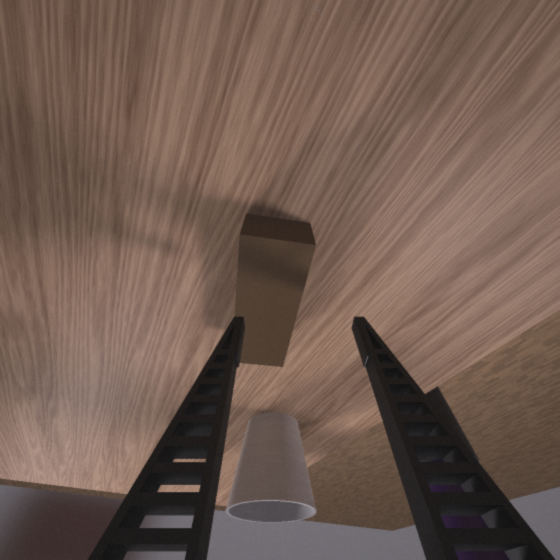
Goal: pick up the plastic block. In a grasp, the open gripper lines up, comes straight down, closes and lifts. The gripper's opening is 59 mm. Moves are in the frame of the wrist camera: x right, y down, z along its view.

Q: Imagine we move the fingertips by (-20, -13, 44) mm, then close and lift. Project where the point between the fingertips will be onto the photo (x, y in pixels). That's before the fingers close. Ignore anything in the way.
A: (266, 293)

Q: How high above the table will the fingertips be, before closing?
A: 7 mm

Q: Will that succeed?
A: Yes.
